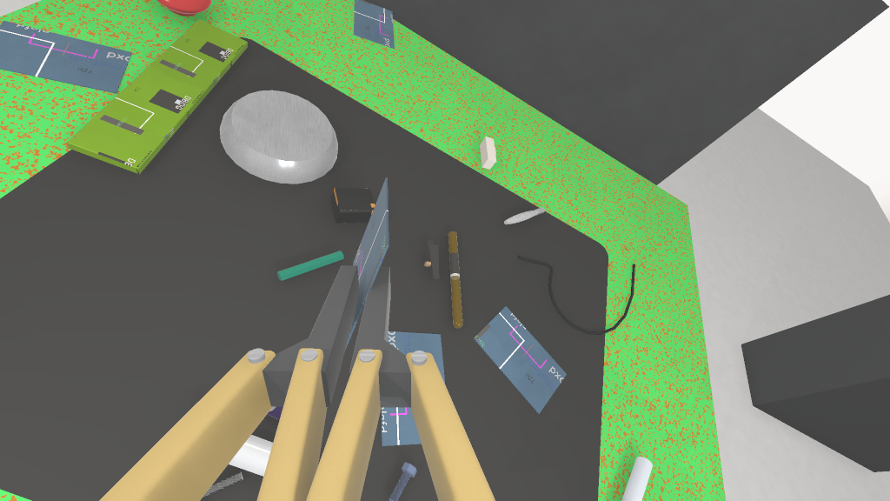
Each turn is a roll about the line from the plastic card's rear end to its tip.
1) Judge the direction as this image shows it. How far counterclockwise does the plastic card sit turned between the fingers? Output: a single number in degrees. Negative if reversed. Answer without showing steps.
-21.6
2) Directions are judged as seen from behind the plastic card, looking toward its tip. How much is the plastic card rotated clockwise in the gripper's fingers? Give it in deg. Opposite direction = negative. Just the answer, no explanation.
21.6
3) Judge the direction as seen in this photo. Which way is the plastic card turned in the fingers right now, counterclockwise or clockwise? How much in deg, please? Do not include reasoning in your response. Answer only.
Clockwise, 21.6 degrees
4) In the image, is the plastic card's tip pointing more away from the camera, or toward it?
Away
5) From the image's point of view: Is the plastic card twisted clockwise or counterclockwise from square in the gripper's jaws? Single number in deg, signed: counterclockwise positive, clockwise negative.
-21.6
